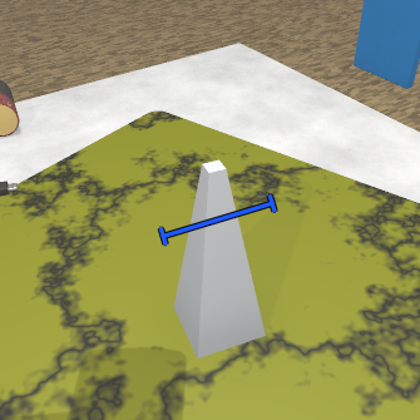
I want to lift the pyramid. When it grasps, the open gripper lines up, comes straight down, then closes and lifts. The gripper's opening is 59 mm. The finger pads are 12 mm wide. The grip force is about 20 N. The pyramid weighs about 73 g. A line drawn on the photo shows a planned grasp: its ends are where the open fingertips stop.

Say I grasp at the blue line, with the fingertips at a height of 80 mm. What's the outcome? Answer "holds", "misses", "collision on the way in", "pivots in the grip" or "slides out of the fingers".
holds
